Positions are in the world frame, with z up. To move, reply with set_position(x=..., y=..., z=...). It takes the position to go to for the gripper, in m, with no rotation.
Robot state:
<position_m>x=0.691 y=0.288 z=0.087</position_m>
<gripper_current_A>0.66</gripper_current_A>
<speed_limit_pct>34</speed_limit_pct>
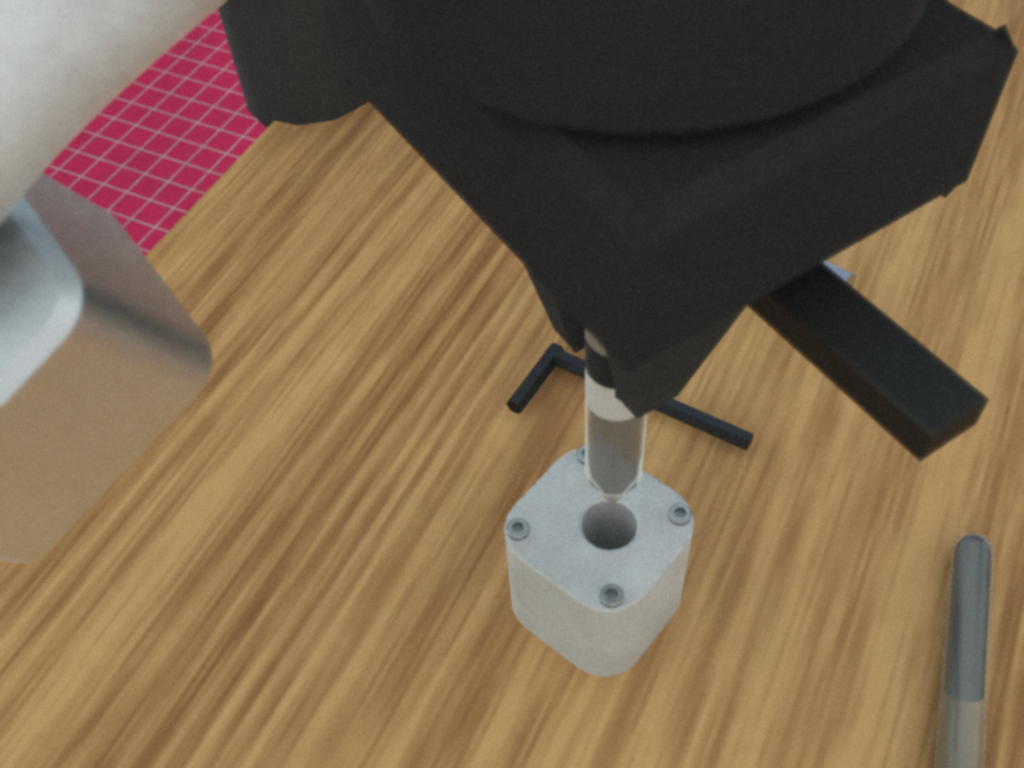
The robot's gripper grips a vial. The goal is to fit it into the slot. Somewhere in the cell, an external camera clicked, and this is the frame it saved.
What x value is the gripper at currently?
0.691 m
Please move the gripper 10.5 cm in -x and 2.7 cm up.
set_position(x=0.586, y=0.288, z=0.114)
